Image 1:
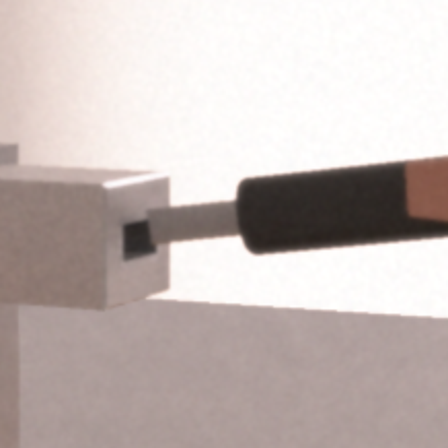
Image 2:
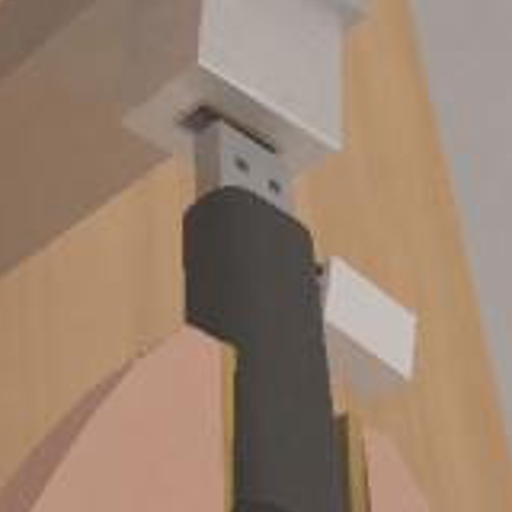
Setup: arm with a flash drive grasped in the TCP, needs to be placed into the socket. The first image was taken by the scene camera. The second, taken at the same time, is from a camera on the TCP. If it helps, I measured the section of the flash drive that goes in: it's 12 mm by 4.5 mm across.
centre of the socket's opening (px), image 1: (139, 239)
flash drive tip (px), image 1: (165, 224)
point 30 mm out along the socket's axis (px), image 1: (376, 253)
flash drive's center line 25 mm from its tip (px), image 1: (359, 205)
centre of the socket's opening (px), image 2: (228, 136)
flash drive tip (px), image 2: (242, 151)
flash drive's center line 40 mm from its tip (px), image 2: (263, 446)
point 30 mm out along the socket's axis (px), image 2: (214, 357)
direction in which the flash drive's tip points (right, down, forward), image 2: [-0.06, -0.61, 0.79]
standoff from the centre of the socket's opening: 3.1 mm
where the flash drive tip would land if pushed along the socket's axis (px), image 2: (243, 131)
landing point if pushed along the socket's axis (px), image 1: (141, 223)

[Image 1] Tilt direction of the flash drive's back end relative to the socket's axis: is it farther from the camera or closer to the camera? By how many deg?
closer, 1°

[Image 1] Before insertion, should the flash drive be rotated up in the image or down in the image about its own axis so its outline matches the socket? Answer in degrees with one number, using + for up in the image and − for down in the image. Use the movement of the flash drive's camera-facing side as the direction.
-2

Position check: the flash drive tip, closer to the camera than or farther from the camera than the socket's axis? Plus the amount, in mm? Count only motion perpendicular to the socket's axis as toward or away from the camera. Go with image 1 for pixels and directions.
farther, 0.5 mm

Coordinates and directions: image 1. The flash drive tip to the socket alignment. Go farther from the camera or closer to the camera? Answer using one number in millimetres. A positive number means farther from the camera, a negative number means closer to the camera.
-0.5

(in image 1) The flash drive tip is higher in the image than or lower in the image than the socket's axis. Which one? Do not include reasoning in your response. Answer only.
higher

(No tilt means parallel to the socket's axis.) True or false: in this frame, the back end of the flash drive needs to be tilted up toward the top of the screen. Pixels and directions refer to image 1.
False

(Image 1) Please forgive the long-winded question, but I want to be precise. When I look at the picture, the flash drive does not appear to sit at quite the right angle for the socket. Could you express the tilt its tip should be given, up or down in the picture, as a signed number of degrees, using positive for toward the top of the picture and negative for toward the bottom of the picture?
+9°
